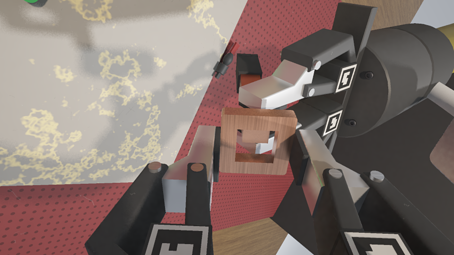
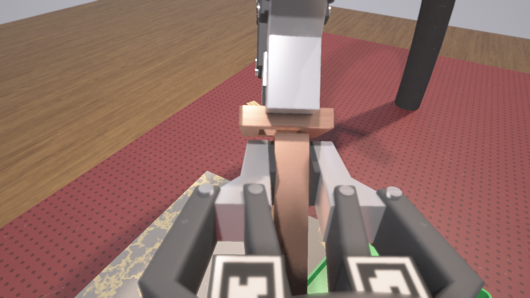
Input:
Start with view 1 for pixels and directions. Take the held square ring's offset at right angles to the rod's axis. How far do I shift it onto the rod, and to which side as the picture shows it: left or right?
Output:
1.2 mm to the right

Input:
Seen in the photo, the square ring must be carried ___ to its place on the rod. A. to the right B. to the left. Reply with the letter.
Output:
A

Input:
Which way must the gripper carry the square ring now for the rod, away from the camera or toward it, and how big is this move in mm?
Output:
Toward the camera, 3.0 mm.
